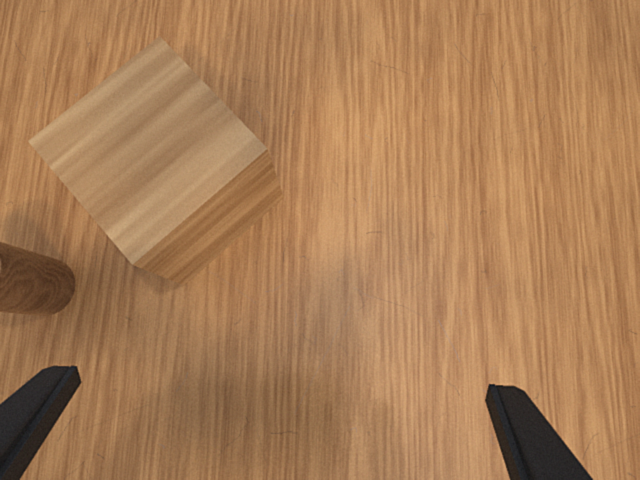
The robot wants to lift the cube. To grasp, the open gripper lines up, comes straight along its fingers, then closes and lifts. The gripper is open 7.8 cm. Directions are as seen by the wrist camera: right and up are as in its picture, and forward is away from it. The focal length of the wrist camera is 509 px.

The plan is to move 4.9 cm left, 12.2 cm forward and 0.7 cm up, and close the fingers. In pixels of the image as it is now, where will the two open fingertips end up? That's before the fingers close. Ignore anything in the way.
(99, 282) and (278, 289)

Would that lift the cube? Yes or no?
No
